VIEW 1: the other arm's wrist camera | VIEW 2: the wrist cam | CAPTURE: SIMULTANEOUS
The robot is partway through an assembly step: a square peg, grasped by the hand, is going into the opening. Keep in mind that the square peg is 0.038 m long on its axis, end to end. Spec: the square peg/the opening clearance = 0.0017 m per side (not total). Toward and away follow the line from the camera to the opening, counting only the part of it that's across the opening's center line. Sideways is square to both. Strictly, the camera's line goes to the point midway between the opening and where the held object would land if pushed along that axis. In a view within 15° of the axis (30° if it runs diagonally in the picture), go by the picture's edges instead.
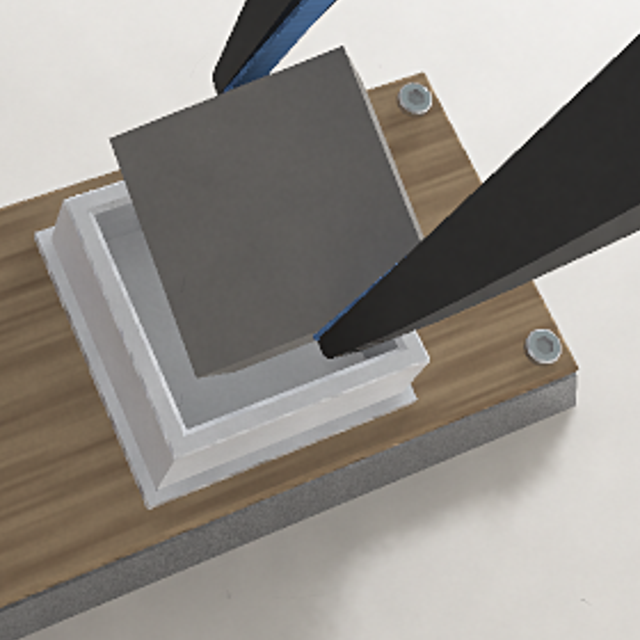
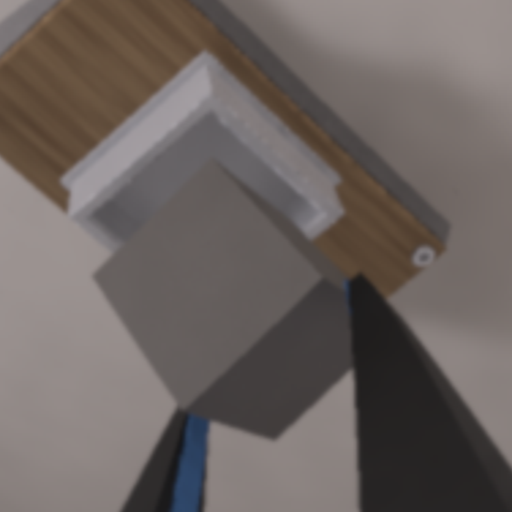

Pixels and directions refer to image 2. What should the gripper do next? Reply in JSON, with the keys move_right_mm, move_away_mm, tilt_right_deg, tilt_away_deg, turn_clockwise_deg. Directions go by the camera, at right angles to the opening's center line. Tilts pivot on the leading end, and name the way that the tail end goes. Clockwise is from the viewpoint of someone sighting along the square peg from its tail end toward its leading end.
{"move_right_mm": 3.3, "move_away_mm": 3.8, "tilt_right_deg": -24, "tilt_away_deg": -15, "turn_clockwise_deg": -3}
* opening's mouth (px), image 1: (247, 279)
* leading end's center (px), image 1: (299, 225)
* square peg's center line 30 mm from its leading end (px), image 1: (277, 213)
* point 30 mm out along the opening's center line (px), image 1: (290, 204)
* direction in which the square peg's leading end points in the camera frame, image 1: [0.11, 0.16, 0.98]
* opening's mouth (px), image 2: (207, 218)
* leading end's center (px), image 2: (196, 247)
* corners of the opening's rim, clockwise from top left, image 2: (91, 218), (211, 114), (322, 214), (205, 309)
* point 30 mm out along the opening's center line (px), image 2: (219, 292)
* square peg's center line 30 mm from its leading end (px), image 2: (273, 340)
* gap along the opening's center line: 17.5 mm
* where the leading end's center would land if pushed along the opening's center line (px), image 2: (191, 206)
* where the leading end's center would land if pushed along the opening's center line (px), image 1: (273, 267)
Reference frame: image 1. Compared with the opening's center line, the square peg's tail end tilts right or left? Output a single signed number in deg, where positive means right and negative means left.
-7
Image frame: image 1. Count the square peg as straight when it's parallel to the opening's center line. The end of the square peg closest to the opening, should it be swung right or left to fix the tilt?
It should be swung left.
